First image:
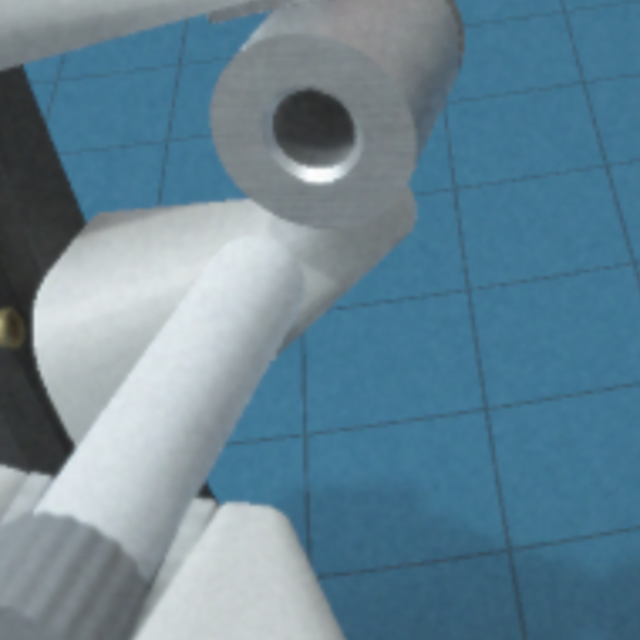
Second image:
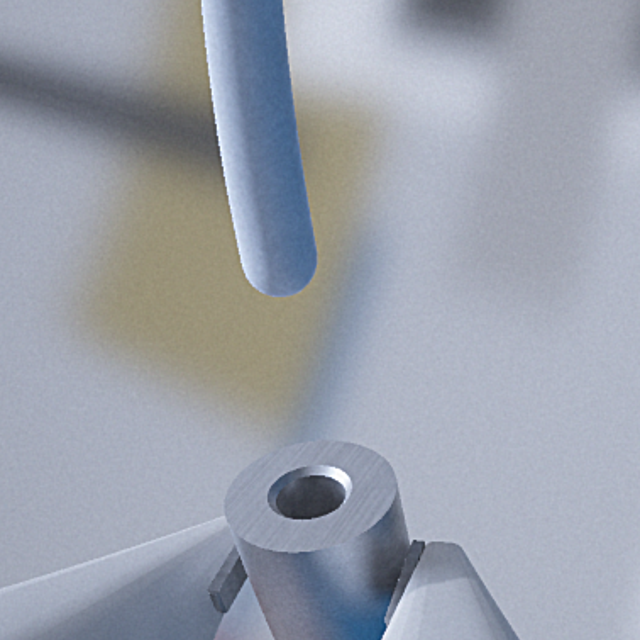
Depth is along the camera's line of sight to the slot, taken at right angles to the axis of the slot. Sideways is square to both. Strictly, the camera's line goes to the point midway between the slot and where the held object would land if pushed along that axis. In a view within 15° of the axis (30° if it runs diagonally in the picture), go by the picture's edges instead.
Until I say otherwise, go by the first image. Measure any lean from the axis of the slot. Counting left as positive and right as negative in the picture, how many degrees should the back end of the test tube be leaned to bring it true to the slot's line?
-2°
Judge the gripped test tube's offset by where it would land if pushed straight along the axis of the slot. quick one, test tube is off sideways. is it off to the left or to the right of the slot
to the right
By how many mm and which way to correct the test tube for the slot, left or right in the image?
3 mm left
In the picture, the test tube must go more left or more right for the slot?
More left
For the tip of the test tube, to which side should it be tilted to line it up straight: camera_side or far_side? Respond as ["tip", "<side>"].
["tip", "camera_side"]
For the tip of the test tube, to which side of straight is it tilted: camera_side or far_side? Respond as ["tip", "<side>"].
["tip", "far_side"]
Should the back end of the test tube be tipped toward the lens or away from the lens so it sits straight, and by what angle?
Away from the lens, 3°
